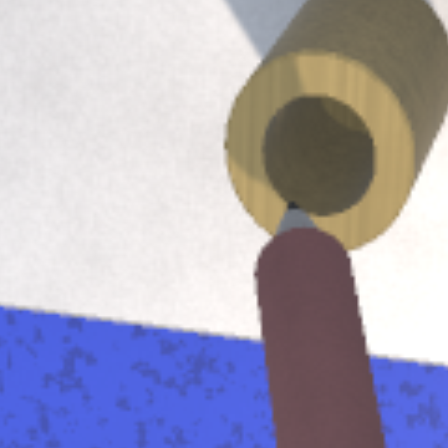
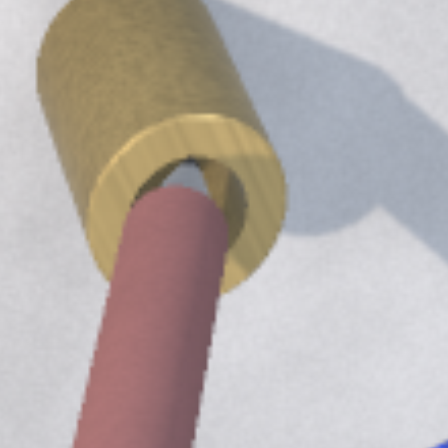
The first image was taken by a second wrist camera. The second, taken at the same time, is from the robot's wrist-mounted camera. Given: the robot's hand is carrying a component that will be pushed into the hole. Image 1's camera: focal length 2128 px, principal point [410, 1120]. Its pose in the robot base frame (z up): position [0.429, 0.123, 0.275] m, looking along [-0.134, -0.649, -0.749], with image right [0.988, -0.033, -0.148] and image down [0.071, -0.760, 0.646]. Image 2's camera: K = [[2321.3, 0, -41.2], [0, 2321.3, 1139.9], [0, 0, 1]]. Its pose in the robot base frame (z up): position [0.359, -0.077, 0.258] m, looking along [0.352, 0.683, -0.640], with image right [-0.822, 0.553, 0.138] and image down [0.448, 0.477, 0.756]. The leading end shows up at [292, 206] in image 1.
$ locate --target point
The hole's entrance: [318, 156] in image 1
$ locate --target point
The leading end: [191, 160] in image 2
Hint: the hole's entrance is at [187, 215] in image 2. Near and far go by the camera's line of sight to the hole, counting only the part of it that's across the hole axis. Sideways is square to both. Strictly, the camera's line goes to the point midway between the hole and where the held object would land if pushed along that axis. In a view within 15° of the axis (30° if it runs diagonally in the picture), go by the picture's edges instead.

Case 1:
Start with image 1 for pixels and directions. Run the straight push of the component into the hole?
Not yet. Tilt the component's back end 17° to the left, pivoting on its leading end. Move the component 6.0 mm toward the viewer. Then guide it straight in.
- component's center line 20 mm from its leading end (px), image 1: [307, 298]
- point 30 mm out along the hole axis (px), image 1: [263, 250]
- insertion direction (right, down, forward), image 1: [0.15, -0.65, 0.75]
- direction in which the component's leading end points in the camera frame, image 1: [-0.11, -0.76, 0.65]
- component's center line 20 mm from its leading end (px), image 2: [170, 263]
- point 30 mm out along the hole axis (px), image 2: [251, 374]
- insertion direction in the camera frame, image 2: [-0.14, -0.76, 0.64]
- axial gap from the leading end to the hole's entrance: 0.3 mm
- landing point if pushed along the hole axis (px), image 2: [190, 159]
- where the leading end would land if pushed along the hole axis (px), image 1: [293, 205]
